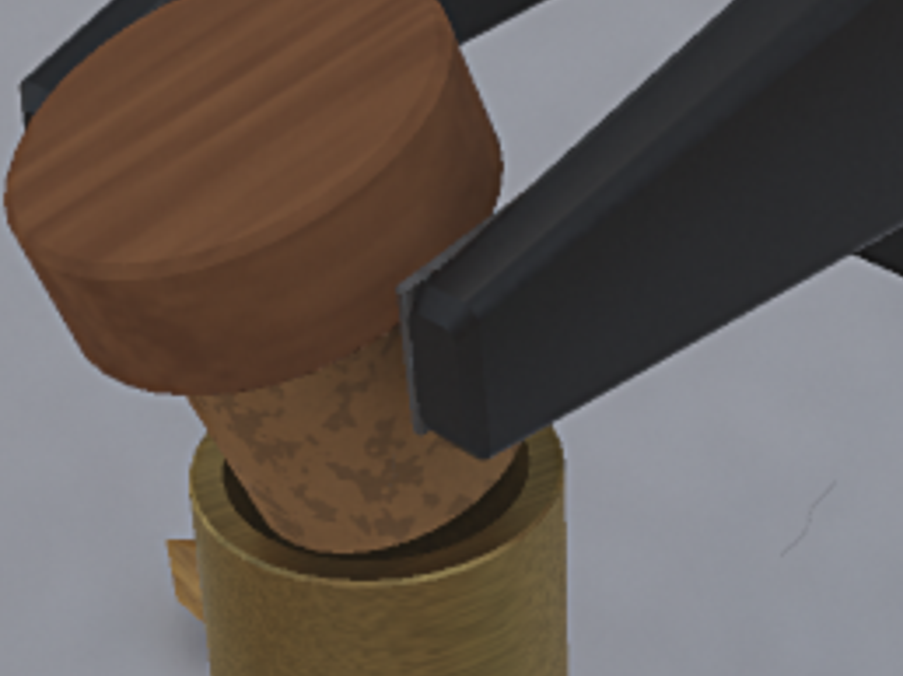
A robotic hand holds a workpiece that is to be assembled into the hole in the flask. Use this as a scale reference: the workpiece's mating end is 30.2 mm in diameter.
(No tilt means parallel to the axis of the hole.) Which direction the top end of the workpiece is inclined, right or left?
It is inclined to the left.
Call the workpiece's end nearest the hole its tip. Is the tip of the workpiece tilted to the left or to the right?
The tip is tilted to the right.
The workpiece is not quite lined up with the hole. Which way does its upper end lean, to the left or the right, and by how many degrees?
To the left, 18°
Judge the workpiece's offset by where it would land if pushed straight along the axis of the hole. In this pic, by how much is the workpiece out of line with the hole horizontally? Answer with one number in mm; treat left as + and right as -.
-1.4 mm
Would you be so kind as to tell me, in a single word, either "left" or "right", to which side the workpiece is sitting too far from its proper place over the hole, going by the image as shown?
right
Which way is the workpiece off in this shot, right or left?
It's off to the right.
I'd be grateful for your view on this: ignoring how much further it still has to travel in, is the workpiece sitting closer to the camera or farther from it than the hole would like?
closer
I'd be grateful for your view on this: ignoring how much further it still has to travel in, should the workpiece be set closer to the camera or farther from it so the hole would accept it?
farther
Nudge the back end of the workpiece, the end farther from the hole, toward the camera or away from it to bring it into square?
Away from it
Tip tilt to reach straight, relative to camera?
5° toward the camera.
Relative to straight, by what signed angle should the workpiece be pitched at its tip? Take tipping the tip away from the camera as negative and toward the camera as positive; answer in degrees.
+5°
